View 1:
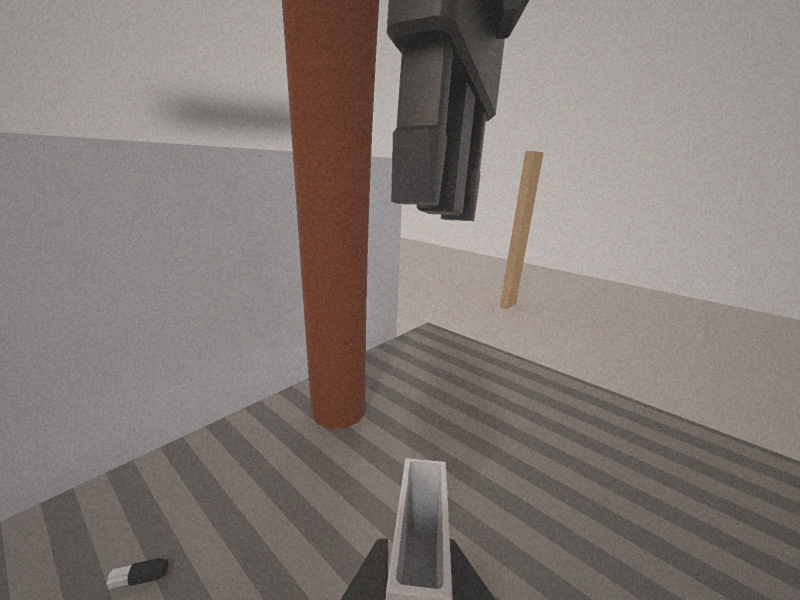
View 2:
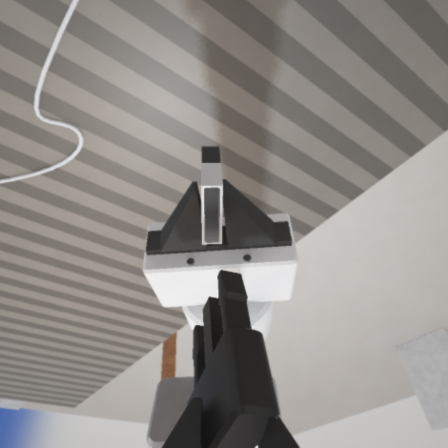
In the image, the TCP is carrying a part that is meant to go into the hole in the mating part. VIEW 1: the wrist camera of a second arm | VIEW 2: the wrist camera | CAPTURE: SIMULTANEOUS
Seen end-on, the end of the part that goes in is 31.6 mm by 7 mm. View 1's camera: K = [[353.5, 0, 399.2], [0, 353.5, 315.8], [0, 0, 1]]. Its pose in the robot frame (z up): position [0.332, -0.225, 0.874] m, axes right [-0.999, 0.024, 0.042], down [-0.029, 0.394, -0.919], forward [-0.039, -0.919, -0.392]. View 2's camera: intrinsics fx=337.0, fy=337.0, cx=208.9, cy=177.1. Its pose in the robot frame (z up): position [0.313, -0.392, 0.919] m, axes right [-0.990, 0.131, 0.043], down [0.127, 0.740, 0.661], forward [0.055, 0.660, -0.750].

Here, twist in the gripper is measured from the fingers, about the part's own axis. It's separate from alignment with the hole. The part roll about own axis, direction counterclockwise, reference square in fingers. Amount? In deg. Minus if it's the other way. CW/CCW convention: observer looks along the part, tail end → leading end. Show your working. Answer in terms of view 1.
Across its leading end, its midline runs from (422, 212) to (458, 213)
Square in the fingers, that would run from (420, 211) to (458, 214)
So it's rolled about 18° clockwise
Answer: -18
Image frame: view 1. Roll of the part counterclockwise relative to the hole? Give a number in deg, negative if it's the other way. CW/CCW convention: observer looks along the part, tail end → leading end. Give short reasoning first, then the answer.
Across its leading end, its midline runs from (422, 212) to (458, 213)
Matched to the hole, that would run from (420, 211) to (458, 214)
So it's rolled about 18° clockwise
Answer: -18
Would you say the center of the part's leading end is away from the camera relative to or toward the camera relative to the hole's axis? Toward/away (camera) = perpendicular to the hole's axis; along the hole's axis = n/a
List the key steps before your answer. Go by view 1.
View 1: leading end at (439, 213), hole at (423, 510)
View 2: leading end at (216, 303), hole at (212, 216)
Let g be the gap along the axis, d the offset away from view 1's camera, and s the offset to the right in view 1
s ≈ 0.0 mm
In view 1 it looks 48.5 mm out along the axis: 0.77 g + 0.64 d = 48.5
In view 2 it looks 27.4 mm out along the axis: 0.59 g - 0.81 d + 0.03 s = 27.4
Solving: g = 56.7 mm, d = 7.5 mm
Answer: away
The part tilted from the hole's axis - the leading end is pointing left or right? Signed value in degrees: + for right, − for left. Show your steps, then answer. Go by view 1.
Leading end at (439, 213)
30 mm back along its center line: (457, 29)
If it were straight, that would be at (449, 29)
The difference has a component of 7.8 px right
At about 5.96 px/mm, that's 7.8 / 5.96 = 1.3 mm
Its tail end leans asin(1.3 / 30) = 2° that way, so its leading end points left
Answer: -2
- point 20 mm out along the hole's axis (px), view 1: (428, 415)
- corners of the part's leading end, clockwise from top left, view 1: (389, 201), (432, 202), (474, 221), (444, 220)
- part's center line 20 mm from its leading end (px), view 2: (221, 365)
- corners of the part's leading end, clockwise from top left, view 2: (220, 269), (242, 273), (212, 333), (192, 330)
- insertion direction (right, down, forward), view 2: [-0.01, -0.49, 0.87]
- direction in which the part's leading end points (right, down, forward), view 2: [-0.06, -0.49, 0.87]
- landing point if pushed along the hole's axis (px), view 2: (212, 203)
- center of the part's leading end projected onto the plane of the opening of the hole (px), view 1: (424, 485)
